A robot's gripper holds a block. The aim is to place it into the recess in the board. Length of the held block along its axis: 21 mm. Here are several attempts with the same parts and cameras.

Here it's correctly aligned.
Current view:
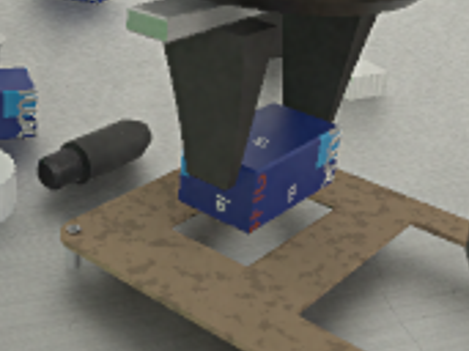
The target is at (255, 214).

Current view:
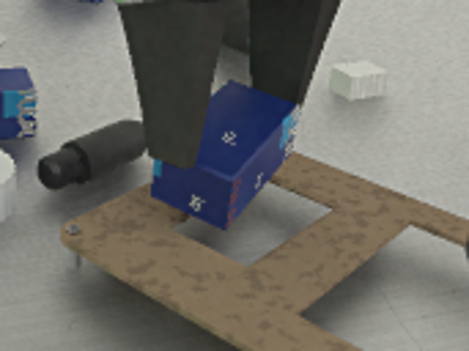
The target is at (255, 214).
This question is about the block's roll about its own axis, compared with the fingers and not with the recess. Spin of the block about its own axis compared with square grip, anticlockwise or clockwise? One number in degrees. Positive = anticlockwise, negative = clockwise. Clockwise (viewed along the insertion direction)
11
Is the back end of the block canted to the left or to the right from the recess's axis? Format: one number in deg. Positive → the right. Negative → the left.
2
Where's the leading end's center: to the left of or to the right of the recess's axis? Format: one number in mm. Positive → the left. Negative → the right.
11
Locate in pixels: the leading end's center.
(223, 175)

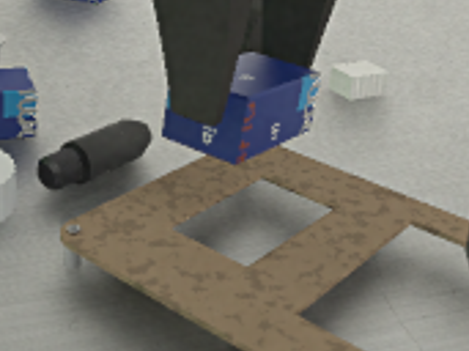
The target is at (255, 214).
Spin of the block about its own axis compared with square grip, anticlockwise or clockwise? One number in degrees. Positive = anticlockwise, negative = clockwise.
1
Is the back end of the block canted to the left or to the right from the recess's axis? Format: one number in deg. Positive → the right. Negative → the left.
3
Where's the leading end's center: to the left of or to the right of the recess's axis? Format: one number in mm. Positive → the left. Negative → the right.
8
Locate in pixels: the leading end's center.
(238, 135)

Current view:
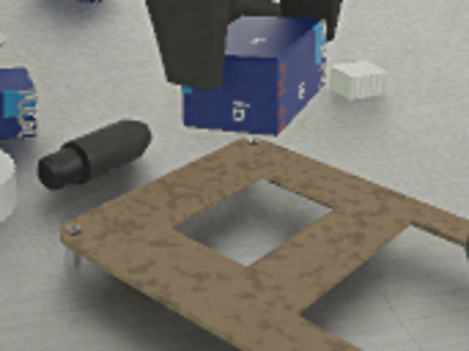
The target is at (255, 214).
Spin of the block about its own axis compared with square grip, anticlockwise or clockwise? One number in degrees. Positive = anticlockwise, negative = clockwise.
16
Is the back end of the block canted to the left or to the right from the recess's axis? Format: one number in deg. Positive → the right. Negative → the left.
-7
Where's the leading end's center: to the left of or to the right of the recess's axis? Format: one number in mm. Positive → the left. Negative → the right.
3
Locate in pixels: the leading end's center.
(258, 105)

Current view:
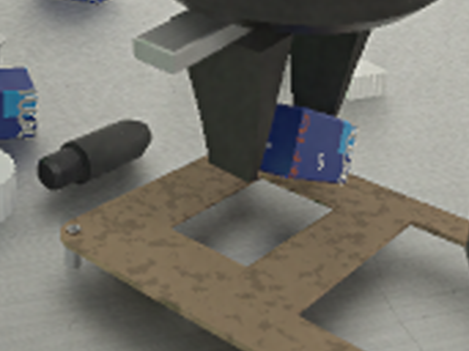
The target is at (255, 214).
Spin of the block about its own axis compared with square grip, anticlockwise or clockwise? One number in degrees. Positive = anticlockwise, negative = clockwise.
9
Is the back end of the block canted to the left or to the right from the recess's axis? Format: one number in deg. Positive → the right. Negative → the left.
4
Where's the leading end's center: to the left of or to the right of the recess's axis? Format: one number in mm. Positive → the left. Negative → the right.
-6
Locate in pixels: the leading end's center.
(280, 173)

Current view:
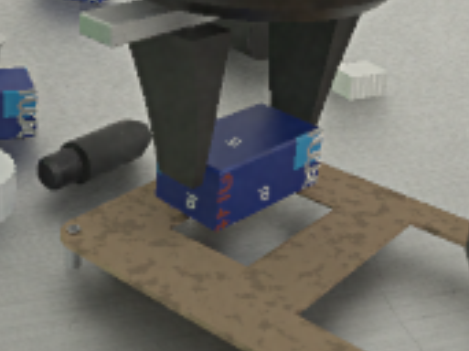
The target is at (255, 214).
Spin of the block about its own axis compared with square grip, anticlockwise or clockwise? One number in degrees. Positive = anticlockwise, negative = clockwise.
0
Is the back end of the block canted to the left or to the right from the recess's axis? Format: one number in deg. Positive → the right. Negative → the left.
-2
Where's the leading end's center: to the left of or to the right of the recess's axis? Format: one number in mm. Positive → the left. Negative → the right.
6
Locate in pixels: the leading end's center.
(237, 191)

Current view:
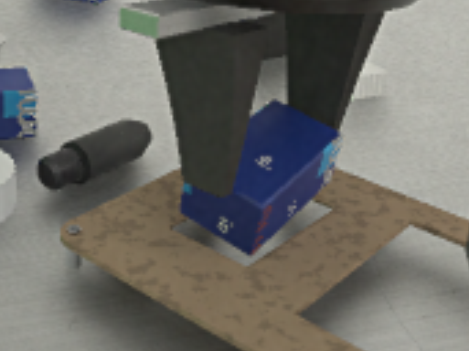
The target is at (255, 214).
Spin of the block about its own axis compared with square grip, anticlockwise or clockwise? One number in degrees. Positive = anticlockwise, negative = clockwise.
7
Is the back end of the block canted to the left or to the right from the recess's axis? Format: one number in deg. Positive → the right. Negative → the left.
5
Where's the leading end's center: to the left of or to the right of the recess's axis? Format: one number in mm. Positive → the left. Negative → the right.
0
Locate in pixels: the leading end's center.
(256, 197)

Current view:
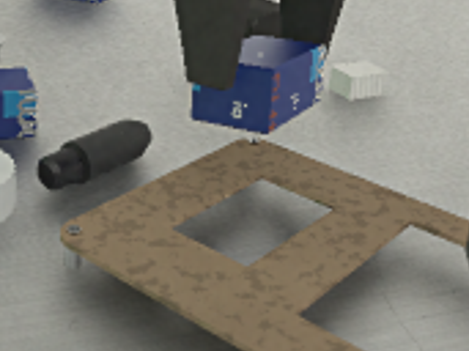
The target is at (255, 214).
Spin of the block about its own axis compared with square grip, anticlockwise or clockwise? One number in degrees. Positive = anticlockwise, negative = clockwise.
11
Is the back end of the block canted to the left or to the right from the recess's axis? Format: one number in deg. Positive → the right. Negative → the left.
-2
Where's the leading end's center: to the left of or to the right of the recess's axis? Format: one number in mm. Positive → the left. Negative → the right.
3
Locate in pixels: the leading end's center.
(258, 111)
